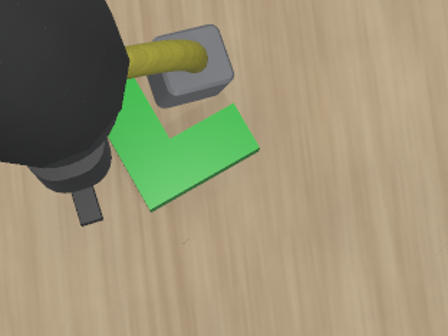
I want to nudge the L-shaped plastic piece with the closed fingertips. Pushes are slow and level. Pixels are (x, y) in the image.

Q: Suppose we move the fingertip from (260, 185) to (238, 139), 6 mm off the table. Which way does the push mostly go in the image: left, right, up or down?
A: up

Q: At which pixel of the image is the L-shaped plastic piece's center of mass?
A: (163, 139)

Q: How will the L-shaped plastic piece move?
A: It slides, and turns counterclockwise by about 20° (seen from above).
